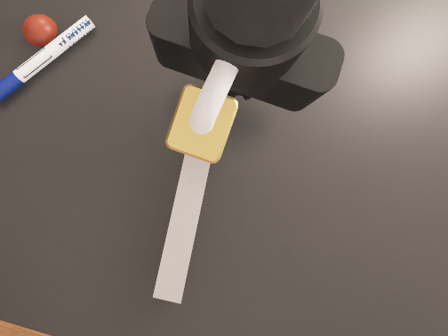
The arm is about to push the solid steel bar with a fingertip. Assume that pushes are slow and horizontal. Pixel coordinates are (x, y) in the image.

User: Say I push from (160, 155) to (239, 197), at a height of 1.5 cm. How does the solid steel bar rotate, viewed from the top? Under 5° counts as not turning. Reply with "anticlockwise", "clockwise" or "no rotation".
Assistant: clockwise
